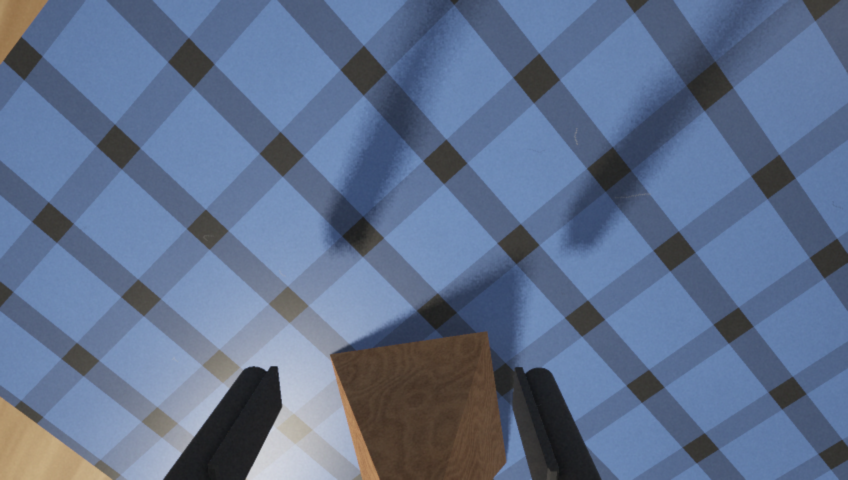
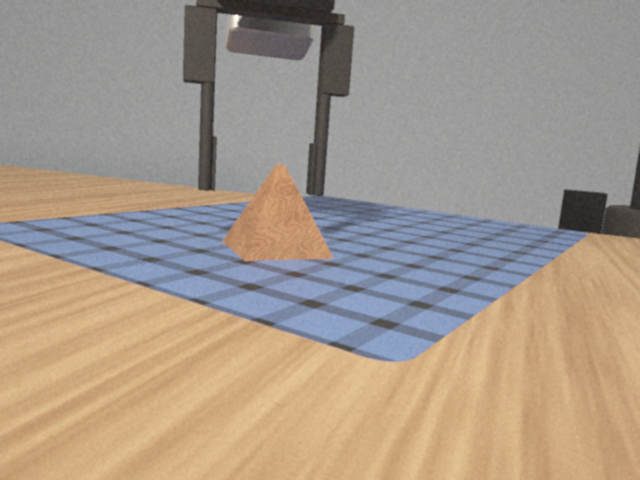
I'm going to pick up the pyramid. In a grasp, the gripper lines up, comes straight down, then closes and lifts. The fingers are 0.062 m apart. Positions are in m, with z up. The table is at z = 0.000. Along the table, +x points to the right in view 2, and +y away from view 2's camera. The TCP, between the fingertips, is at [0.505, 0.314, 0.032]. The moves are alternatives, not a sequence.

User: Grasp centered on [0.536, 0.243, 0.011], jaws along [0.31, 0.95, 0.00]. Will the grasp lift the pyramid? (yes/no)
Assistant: no

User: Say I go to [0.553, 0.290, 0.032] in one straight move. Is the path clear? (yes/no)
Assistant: no

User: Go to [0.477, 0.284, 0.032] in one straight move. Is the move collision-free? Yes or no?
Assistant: No

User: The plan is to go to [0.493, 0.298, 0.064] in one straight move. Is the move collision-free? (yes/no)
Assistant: yes

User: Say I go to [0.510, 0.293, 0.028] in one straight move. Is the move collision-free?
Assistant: Yes
